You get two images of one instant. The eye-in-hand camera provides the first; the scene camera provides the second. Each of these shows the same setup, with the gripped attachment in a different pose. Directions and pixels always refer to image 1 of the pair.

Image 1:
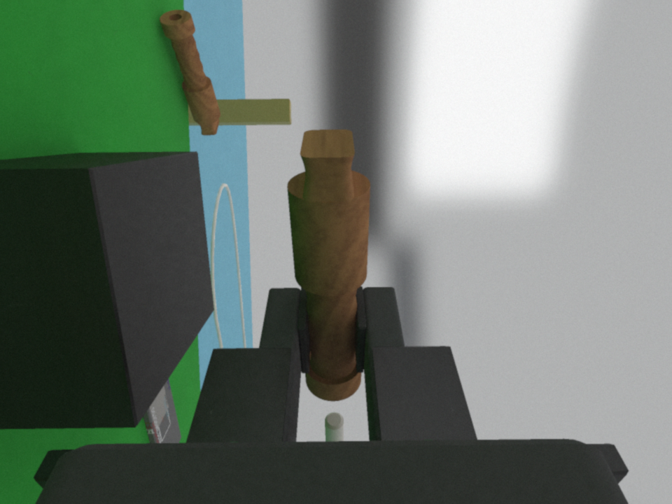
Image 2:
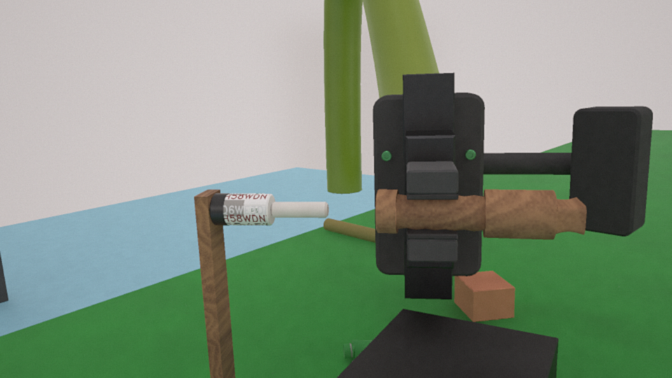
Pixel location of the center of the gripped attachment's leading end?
x=333, y=378

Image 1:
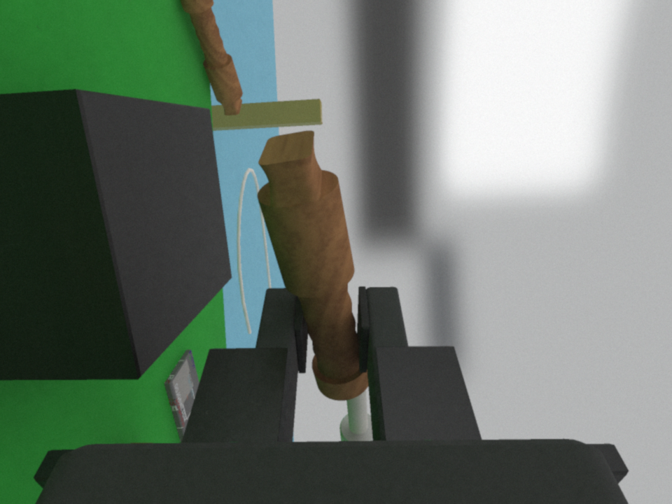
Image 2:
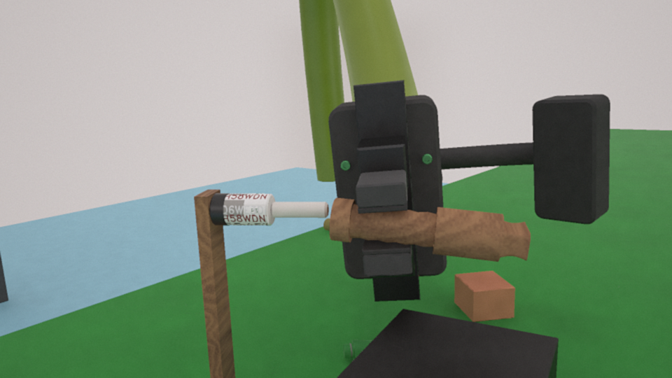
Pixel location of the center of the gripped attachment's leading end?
x=344, y=377
